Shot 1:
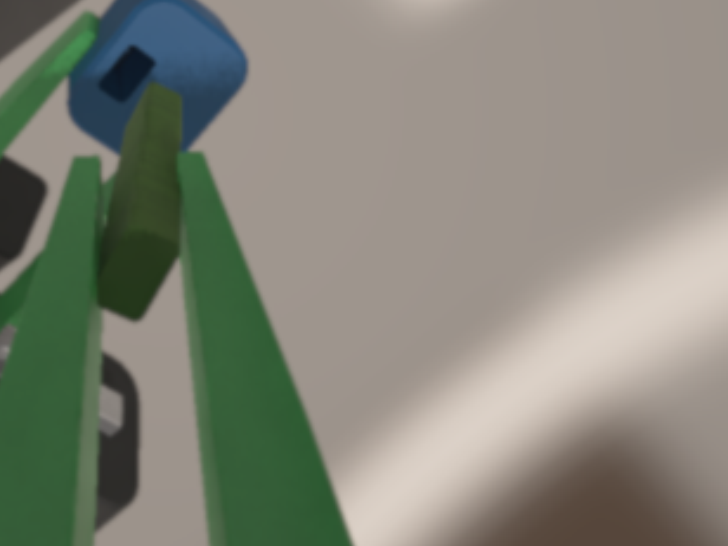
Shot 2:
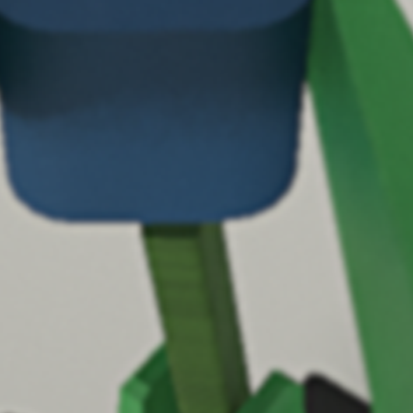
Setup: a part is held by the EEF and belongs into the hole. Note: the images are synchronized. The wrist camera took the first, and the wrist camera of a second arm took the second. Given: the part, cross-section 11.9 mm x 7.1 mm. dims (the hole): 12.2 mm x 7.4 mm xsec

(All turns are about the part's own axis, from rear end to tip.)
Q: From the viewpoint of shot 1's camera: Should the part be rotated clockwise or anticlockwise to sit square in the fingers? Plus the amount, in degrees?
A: 28° anticlockwise
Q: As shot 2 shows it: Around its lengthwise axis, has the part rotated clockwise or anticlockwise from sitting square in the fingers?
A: anticlockwise
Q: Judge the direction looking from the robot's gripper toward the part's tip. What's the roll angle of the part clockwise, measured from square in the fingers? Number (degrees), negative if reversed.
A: 28
